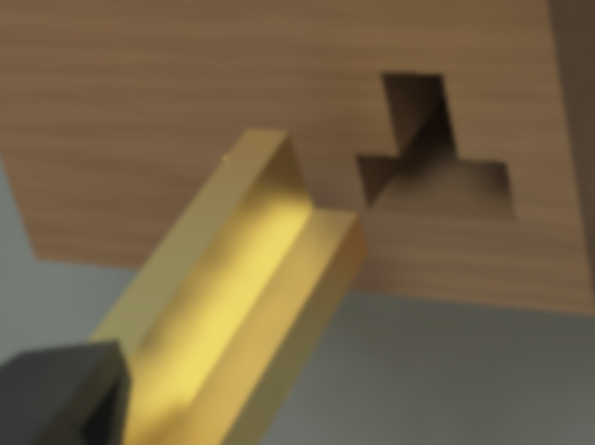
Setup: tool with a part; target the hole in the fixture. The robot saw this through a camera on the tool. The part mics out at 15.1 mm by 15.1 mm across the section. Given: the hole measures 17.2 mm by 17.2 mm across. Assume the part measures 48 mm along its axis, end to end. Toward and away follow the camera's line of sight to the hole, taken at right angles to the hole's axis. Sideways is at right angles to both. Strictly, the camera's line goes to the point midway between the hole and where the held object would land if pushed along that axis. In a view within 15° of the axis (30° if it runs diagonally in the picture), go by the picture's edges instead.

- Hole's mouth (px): (426, 146)
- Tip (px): (286, 189)
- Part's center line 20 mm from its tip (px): (193, 327)
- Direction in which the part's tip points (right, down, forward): [0.34, -0.54, 0.77]
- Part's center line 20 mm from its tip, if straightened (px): (185, 309)
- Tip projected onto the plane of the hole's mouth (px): (318, 151)
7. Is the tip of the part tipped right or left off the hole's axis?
Left
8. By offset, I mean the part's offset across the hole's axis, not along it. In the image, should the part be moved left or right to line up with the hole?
Right
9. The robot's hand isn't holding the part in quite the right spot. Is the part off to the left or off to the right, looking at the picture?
It's off to the left.
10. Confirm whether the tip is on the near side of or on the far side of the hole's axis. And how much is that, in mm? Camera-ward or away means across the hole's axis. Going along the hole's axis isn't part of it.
Far side, 10 mm
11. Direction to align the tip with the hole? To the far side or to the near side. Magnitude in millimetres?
Near side, 10 mm
